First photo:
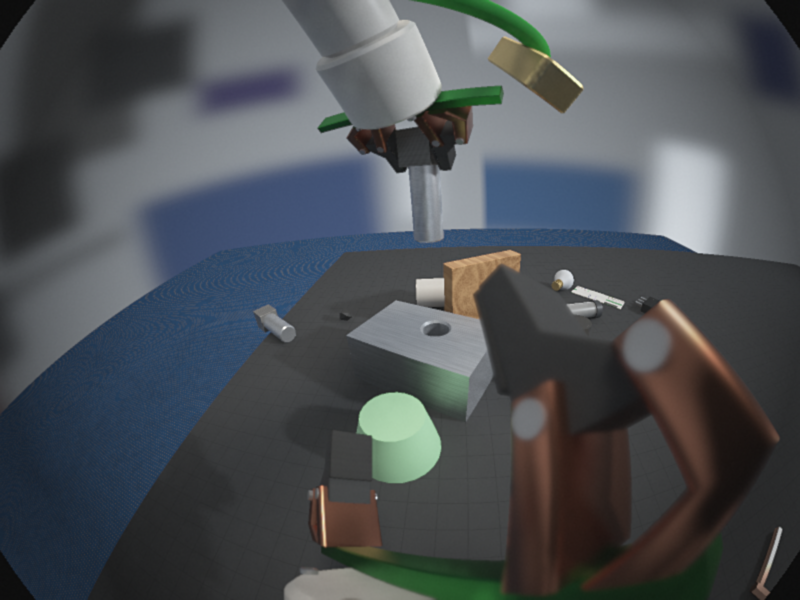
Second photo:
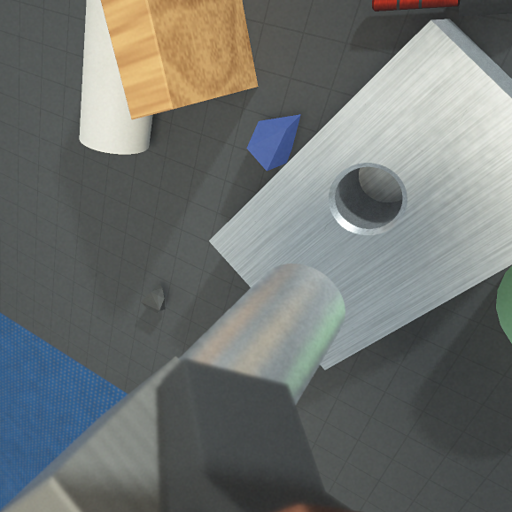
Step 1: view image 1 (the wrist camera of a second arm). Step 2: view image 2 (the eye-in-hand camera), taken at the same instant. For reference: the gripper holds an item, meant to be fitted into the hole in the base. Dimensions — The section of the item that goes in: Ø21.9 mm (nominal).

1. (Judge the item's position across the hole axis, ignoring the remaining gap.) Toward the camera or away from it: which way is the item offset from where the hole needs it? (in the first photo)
Toward
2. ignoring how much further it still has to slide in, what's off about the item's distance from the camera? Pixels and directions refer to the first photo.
it's too close
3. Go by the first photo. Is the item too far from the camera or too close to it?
Too close to the camera, by 4 mm.
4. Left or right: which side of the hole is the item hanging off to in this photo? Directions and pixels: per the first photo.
left
